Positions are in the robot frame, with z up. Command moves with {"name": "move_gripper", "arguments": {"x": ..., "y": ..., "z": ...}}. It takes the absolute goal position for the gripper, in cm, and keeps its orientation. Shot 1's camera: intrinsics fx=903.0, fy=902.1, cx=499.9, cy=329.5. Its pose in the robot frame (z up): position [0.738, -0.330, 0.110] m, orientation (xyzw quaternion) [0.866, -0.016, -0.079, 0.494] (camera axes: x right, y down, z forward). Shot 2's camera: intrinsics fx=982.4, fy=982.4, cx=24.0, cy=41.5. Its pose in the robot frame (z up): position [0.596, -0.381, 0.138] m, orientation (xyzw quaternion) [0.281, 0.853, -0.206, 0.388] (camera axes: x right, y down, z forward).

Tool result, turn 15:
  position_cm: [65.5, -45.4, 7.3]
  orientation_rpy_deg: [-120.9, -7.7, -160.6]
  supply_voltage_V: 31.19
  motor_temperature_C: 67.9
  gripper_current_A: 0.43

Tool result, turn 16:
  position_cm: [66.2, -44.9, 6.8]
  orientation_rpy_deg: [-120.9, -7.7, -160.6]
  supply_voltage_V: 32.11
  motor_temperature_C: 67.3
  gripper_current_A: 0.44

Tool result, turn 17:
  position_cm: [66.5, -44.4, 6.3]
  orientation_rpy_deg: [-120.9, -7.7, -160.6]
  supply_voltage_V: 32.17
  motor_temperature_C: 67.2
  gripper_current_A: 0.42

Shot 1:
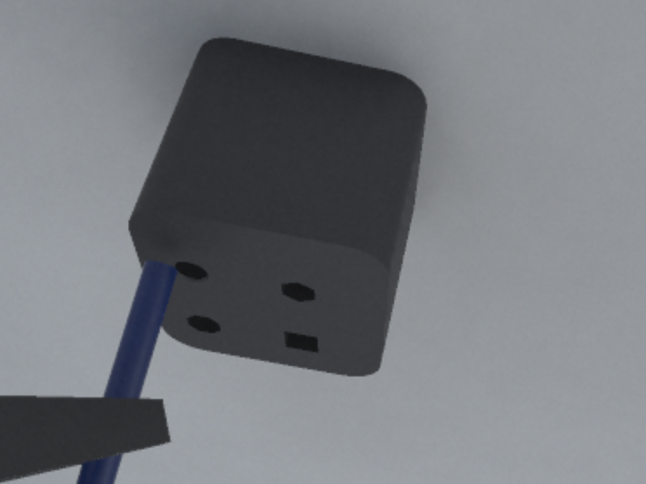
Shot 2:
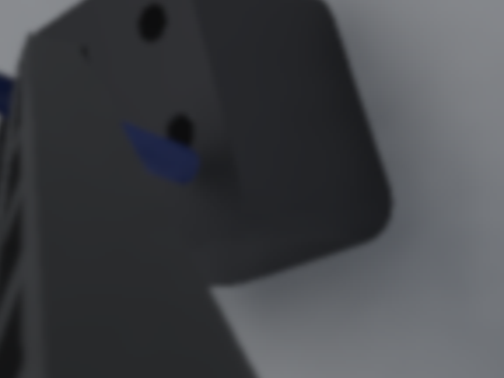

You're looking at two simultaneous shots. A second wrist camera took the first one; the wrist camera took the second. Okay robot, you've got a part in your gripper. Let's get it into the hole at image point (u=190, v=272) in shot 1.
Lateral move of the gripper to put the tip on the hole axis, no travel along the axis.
{"name": "move_gripper", "arguments": {"x": 66.6, "y": -45.0, "z": 6.3}}

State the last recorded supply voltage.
32.17 V
